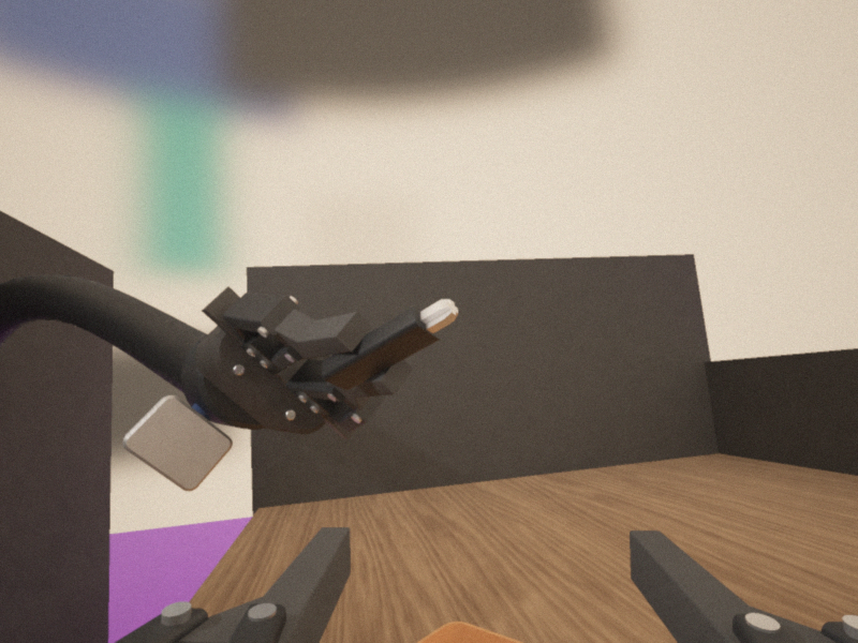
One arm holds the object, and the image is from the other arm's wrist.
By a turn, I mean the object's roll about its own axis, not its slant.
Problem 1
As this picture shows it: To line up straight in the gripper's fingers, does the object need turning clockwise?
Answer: yes
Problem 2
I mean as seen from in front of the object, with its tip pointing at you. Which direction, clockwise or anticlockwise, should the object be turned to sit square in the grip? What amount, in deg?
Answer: 24° clockwise
